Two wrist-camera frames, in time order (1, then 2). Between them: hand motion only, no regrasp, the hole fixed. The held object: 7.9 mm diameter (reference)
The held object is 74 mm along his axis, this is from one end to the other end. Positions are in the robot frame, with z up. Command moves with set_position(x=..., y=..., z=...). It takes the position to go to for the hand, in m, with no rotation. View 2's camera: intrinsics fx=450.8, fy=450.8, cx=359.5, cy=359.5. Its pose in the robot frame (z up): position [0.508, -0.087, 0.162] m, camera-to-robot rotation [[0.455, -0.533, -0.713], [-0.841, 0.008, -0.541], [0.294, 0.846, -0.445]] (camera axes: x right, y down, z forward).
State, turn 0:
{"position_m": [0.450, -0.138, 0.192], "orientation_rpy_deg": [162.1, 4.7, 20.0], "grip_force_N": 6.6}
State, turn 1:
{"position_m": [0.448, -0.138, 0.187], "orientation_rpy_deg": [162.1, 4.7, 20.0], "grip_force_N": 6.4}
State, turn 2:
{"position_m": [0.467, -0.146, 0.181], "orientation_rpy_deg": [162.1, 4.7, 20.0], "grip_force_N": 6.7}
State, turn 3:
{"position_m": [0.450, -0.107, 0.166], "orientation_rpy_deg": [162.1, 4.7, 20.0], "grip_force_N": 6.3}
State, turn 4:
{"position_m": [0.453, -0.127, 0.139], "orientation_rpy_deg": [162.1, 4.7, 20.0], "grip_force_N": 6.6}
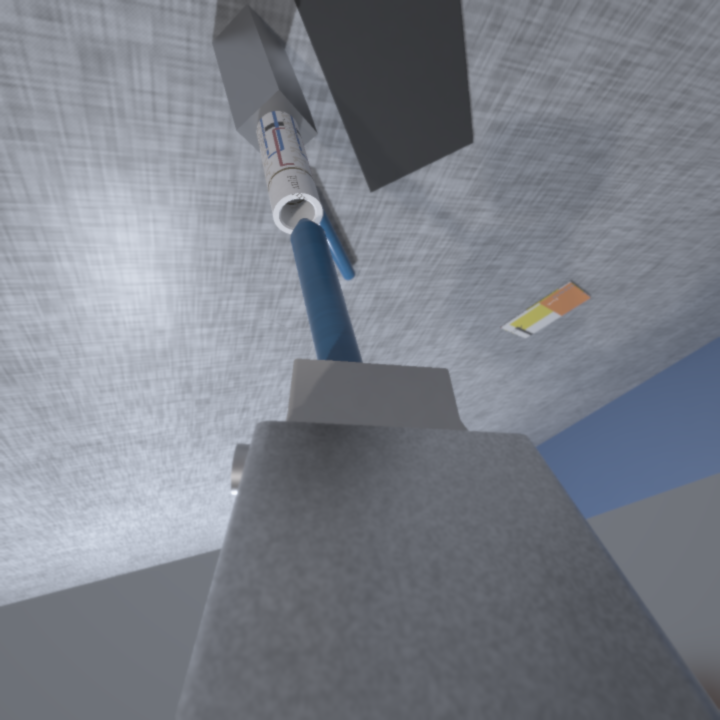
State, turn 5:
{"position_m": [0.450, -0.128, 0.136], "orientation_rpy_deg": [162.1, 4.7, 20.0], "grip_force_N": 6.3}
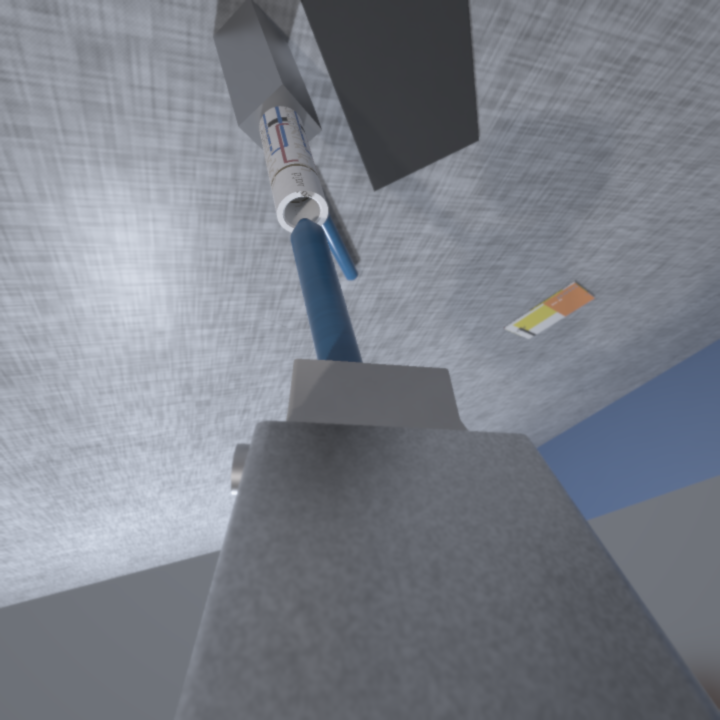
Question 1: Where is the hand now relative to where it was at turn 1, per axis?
[0.002, 0.010, -0.051]
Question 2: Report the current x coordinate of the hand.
0.450 m
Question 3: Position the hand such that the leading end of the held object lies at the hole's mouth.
set_position(x=0.450, y=-0.128, z=0.133)
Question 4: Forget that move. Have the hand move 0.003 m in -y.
set_position(x=0.450, y=-0.131, z=0.136)
